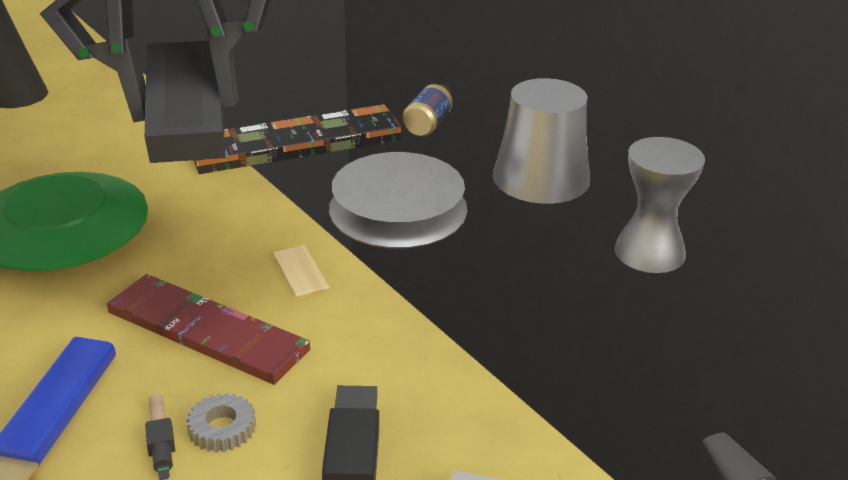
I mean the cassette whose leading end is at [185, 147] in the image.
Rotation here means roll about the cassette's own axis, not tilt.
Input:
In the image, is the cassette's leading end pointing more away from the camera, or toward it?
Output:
Toward
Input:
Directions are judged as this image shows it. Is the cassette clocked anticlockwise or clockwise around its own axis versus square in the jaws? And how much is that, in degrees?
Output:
Clockwise, 8 degrees
